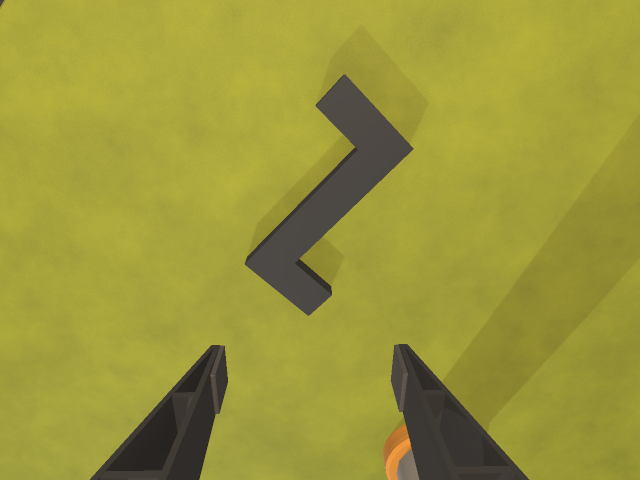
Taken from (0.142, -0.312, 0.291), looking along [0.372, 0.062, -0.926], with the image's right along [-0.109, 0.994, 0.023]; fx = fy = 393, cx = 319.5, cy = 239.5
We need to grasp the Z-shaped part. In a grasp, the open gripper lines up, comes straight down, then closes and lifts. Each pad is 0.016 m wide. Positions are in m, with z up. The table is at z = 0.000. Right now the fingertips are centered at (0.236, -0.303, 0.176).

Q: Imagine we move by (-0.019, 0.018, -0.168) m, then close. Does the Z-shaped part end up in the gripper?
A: Yes.

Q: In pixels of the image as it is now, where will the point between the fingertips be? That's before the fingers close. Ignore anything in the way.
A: (336, 194)

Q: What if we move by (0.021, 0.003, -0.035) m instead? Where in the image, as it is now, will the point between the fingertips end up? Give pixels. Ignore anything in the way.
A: (311, 350)

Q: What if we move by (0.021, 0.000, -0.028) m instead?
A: (305, 358)

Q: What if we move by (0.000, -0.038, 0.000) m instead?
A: (202, 355)

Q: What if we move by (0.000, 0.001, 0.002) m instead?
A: (312, 366)
